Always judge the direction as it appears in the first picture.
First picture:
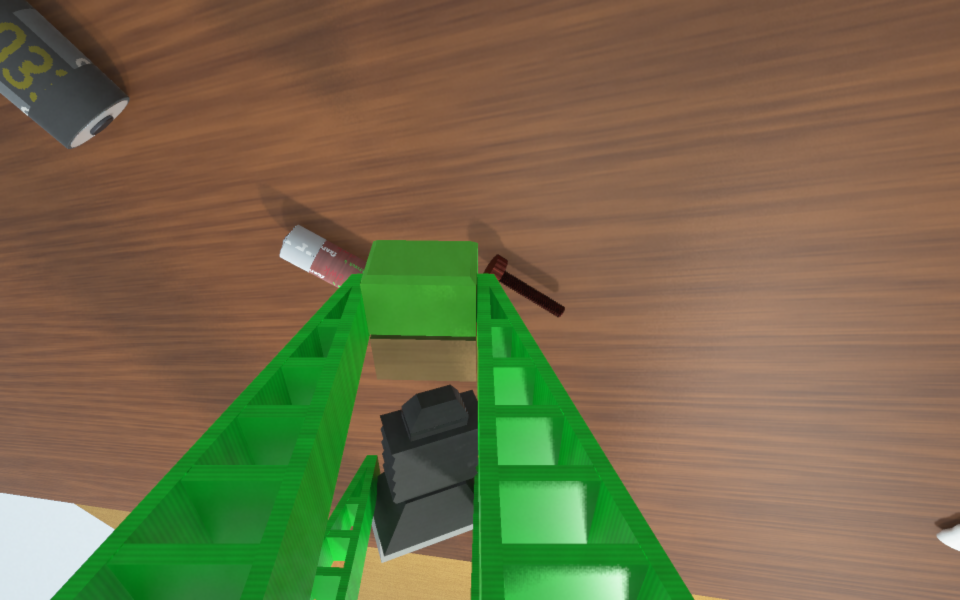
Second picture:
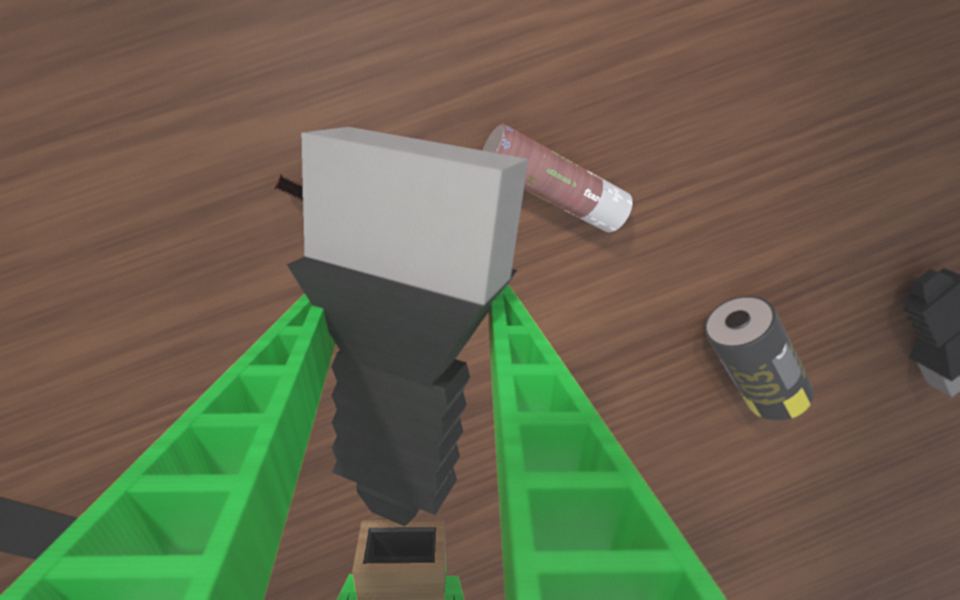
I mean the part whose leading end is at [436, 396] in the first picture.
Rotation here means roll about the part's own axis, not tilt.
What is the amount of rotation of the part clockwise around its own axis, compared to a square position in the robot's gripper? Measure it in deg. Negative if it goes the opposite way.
-23

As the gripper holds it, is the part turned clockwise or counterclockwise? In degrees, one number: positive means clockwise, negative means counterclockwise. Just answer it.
-23
